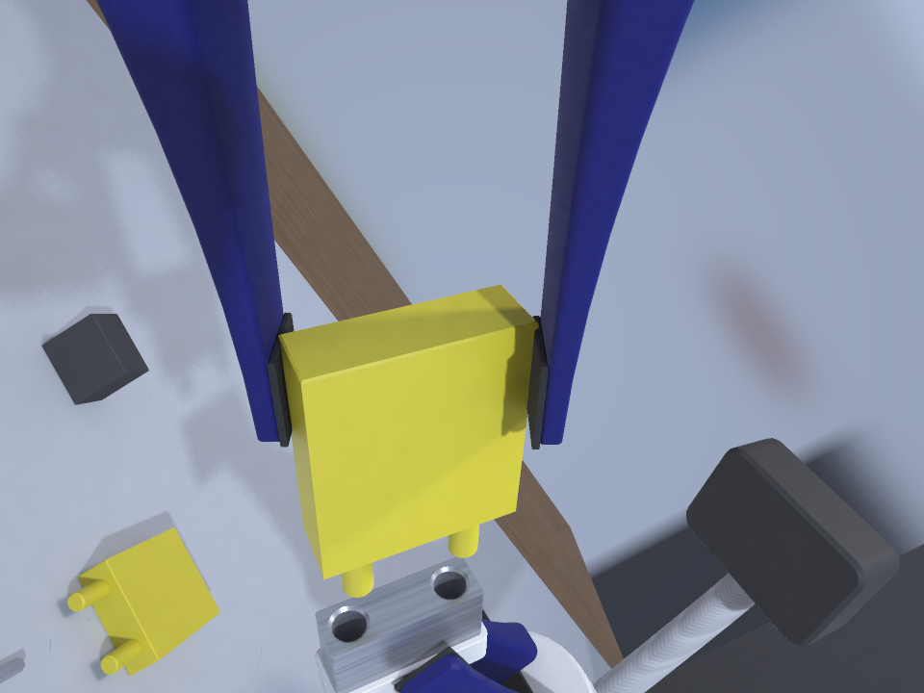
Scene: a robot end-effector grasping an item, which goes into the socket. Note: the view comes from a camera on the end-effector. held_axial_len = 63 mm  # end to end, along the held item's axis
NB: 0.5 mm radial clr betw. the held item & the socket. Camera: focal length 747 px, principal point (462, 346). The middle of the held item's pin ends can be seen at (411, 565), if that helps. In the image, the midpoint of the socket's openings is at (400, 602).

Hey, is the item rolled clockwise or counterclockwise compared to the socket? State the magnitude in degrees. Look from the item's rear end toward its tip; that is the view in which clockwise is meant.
0.8° clockwise
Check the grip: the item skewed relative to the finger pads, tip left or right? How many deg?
1.0° left
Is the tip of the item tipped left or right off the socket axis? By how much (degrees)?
1.0° left
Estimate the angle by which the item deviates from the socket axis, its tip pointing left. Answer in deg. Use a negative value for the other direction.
1.0
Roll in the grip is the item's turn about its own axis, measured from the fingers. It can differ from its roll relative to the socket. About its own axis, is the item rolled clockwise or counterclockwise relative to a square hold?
Counterclockwise
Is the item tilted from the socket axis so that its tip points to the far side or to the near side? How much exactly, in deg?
0.6° to the far side
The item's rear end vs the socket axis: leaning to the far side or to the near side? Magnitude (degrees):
0.6° to the near side
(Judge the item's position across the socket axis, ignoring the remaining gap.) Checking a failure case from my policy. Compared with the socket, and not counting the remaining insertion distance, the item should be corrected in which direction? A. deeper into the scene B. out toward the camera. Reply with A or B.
B
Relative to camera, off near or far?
Far
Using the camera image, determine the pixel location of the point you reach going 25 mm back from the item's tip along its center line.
(411, 486)
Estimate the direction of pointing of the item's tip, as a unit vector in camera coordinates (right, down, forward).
[-0.04, 0.80, 0.60]
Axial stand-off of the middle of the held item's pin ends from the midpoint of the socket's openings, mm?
11.4 mm
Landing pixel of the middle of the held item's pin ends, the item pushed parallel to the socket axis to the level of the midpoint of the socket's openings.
(412, 597)
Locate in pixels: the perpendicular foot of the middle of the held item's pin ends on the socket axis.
(399, 571)
